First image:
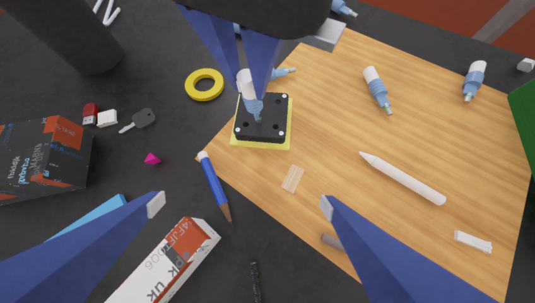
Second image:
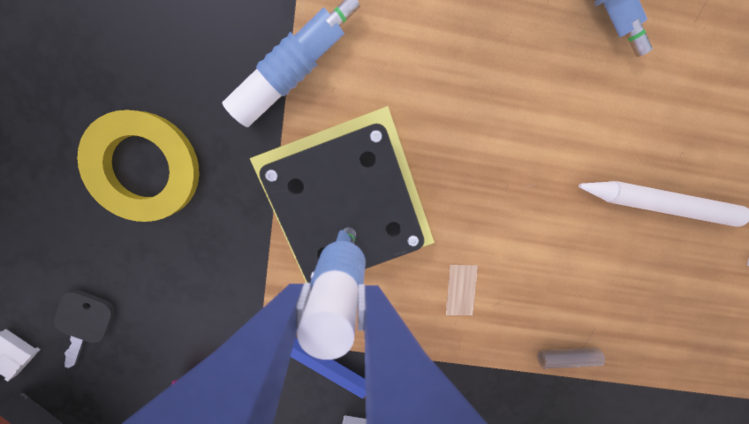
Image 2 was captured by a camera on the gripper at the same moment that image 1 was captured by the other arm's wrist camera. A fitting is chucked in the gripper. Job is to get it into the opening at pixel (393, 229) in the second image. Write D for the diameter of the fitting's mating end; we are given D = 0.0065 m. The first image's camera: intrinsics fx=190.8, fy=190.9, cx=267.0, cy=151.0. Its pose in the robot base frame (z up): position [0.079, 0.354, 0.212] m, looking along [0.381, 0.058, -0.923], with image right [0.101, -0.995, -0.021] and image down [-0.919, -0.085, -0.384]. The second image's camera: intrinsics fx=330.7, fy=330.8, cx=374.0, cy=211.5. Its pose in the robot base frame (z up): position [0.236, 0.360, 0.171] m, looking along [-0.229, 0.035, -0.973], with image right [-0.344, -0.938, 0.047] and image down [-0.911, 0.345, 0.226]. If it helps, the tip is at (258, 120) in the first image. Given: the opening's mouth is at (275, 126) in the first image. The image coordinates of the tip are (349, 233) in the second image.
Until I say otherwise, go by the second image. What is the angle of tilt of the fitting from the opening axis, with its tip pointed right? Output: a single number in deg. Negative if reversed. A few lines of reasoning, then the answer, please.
Tip at (349, 233)
50 mm back along its center line: (336, 288)
If it were straight, that would be at (344, 278)
The difference has a component of 10.0 px left
At about 3.07 px/mm, that's 10.0 / 3.07 = 3.3 mm
Its tail end leans asin(3.3 / 50) = 4° that way, so its tip points right
=> 4
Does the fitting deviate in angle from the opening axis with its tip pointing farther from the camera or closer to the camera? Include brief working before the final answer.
Tip at (349, 233)
50 mm back along its center line: (336, 288)
If it were straight, that would be at (344, 278)
The difference has a component of 9.4 px farther from the camera
At about 2.84 px/mm, that's 9.4 / 2.84 = 3.3 mm
Its tail end leans asin(3.3 / 50) = 4° that way, so its tip points closer to the camera
=> closer
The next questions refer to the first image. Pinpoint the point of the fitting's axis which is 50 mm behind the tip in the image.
(250, 94)
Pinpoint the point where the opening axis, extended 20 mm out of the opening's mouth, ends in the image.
(276, 117)
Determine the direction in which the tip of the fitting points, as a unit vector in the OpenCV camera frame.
[0.10, 0.34, 0.93]
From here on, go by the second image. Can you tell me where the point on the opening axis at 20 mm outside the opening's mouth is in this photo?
(398, 242)
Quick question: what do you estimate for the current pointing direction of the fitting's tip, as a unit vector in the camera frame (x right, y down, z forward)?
[0.01, -0.30, 0.95]
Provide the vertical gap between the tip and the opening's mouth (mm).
0.4 mm
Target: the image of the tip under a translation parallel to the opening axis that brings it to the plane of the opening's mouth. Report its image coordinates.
(349, 233)
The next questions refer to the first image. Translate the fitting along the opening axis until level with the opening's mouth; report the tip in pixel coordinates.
(258, 121)
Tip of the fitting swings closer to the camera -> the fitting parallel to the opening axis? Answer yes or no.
yes
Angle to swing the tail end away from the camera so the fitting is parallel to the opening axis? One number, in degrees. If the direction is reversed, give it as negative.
2
